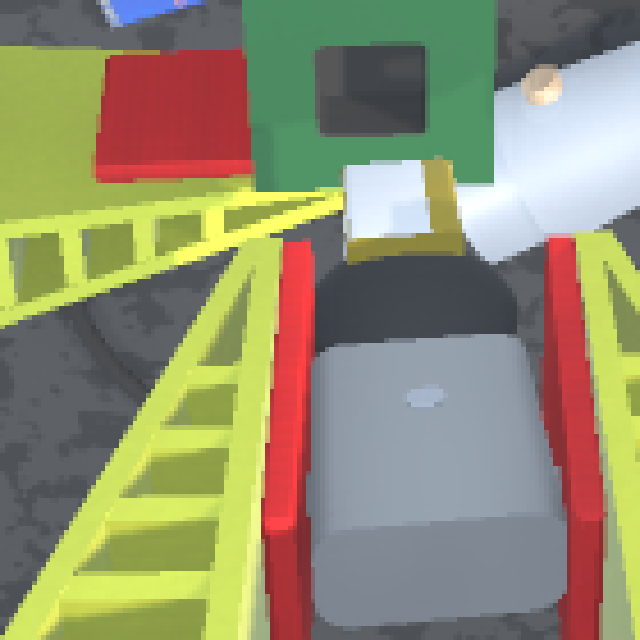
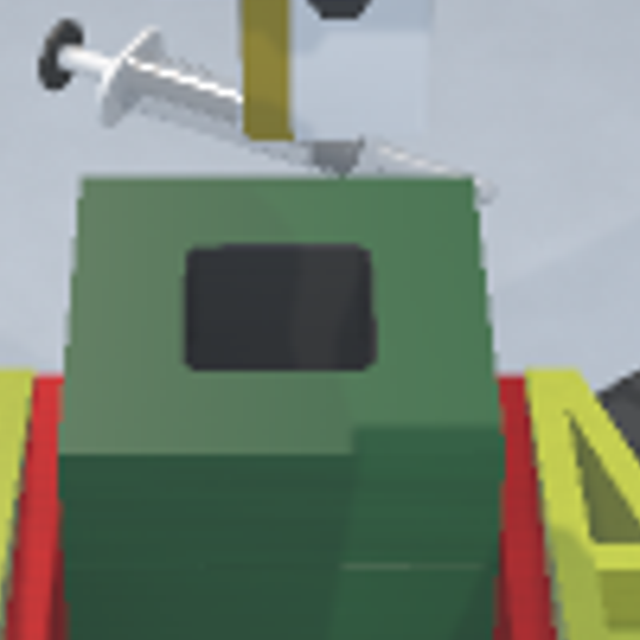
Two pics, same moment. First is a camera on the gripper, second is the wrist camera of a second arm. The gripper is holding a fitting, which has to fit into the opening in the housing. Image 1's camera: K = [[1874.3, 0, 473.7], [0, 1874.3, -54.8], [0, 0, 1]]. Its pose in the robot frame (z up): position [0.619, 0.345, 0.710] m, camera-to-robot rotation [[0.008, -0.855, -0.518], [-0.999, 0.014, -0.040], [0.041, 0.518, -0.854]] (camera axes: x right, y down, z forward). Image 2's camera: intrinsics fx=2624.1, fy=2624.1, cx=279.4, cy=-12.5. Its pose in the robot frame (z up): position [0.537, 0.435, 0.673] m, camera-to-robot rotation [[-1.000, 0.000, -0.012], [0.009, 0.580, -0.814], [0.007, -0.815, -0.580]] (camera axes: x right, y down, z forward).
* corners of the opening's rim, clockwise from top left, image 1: [315, 47], [426, 44], [426, 133], [319, 137]
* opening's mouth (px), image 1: [371, 91]
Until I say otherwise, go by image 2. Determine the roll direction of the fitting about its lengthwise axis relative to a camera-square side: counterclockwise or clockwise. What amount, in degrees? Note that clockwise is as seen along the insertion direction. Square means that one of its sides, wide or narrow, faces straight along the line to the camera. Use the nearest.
counterclockwise, 2°
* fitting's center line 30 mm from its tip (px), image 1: [436, 520]
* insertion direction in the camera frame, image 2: [0.00, 0.83, 0.56]
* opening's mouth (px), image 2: [279, 305]
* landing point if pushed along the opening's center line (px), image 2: [329, 283]
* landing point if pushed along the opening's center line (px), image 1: [392, 114]
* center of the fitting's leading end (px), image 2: [331, 90]
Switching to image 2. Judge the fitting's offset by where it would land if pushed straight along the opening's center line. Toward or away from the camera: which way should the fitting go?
Toward the camera
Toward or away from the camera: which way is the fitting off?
Away from the camera
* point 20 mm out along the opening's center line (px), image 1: [378, 263]
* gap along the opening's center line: 10.8 mm
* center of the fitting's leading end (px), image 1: [397, 203]
